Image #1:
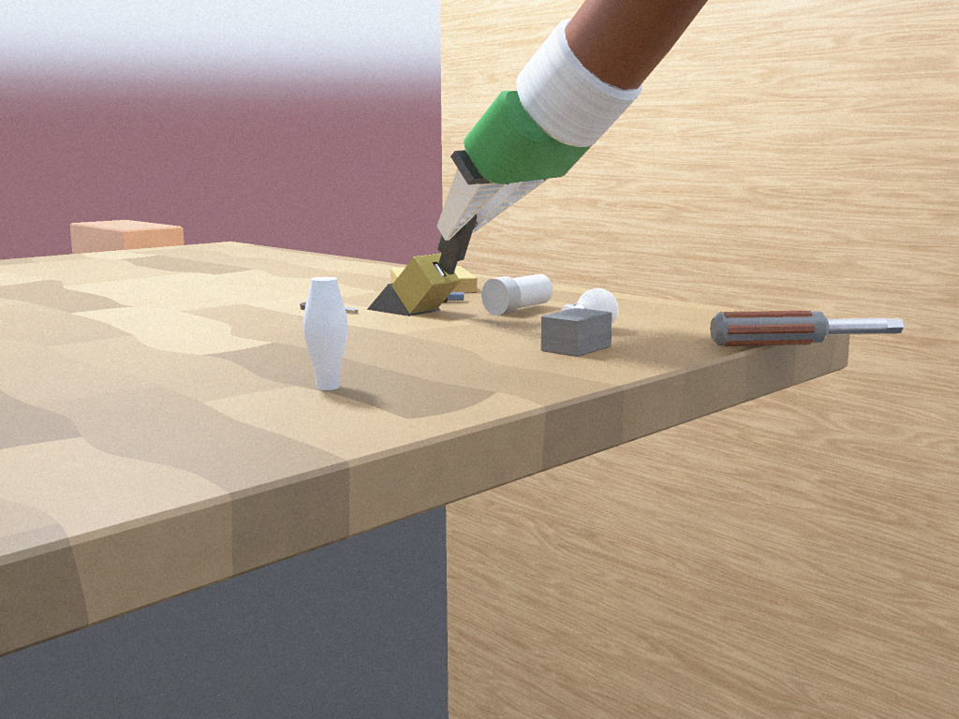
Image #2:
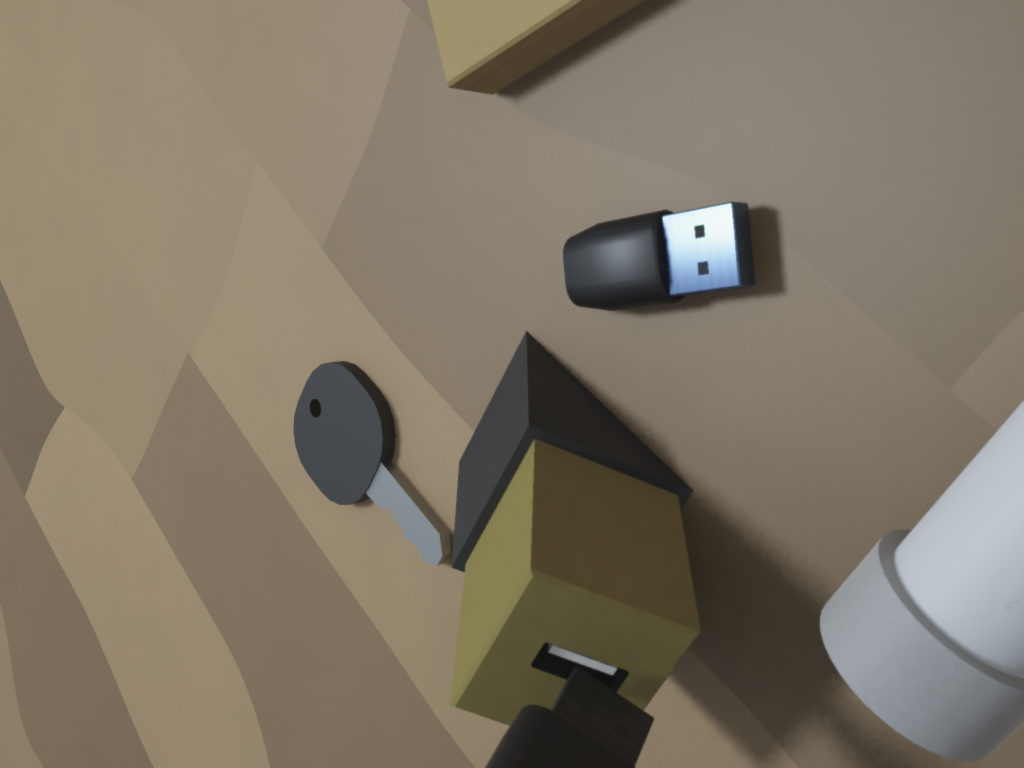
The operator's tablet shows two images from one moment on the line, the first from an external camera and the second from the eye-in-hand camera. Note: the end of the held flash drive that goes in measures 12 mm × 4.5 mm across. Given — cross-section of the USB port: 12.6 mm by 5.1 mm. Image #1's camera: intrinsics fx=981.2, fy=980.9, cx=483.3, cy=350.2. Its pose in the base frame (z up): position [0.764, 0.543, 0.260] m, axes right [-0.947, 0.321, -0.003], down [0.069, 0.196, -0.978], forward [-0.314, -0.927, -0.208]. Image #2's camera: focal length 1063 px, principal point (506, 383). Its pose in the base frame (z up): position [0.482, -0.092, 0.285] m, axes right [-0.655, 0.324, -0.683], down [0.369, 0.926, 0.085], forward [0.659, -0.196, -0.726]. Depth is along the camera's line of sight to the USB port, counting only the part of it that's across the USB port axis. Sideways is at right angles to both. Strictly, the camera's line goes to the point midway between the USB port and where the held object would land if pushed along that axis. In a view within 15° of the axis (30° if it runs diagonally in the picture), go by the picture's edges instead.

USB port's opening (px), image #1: (439, 269)
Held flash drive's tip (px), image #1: (445, 270)
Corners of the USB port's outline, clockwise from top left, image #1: (432, 262), (437, 261), (447, 276), (441, 276)
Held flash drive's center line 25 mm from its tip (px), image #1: (455, 237)
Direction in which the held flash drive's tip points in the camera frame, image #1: [-0.28, 0.82, 0.50]
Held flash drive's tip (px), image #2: (608, 701)
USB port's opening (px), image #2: (580, 669)
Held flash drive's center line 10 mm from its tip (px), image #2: (584, 752)
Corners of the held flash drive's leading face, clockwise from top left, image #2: (577, 664), (655, 717), (639, 737), (563, 685)
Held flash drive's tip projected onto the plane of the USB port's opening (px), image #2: (607, 679)
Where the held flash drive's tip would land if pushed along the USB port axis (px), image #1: (442, 273)

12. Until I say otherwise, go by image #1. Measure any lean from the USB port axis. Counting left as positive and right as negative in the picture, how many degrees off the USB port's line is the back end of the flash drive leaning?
19.7°

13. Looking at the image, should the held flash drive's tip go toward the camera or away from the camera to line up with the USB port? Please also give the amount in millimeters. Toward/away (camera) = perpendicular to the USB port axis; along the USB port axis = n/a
Away, 2.0 mm

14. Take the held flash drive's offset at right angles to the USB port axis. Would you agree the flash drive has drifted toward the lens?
Yes

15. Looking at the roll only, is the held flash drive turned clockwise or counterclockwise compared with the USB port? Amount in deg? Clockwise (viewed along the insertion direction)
0.0°

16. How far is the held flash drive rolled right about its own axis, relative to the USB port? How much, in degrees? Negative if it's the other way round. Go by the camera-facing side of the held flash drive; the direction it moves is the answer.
0.0

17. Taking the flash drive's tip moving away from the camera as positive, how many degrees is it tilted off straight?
-7.0°

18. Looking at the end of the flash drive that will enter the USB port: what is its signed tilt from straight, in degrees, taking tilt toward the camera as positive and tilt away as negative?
7.0°
